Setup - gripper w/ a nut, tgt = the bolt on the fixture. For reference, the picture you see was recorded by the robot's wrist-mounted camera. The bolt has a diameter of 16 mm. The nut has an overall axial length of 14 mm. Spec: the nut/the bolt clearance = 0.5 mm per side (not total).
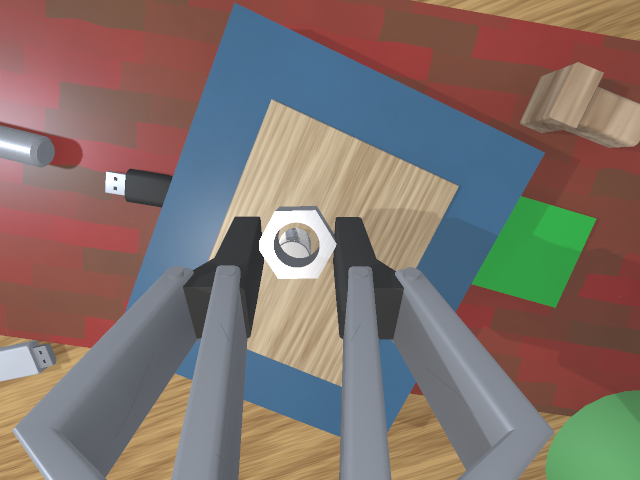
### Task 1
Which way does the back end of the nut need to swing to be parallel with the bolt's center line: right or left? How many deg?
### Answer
right, 2 degrees
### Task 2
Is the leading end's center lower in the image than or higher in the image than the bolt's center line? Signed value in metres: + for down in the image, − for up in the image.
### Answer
-0.0097
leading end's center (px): [299, 237]
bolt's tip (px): [292, 258]
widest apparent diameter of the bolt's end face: 35 px
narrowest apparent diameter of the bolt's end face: 33 px
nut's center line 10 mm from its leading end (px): [297, 243]
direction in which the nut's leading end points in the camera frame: [0.04, -0.21, 0.98]
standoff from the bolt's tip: 0.0029 m
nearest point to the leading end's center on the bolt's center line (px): [291, 260]
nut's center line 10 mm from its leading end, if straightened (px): [298, 243]
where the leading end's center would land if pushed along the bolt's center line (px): [299, 236]
